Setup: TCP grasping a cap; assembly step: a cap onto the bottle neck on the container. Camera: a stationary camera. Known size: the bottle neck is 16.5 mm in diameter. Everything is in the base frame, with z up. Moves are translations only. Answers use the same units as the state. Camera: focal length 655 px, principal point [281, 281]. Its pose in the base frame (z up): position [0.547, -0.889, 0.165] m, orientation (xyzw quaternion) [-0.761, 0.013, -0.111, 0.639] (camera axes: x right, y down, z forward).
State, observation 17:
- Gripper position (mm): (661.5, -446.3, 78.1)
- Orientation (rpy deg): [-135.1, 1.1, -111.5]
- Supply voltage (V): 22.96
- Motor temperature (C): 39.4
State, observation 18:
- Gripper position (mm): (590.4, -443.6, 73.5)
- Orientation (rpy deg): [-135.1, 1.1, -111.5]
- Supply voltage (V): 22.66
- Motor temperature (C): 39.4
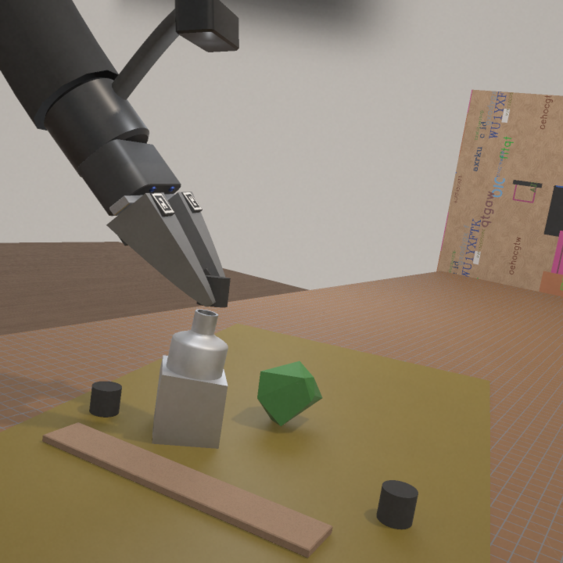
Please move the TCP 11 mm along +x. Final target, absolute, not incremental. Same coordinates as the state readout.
(601.4, -443.6, 73.5)
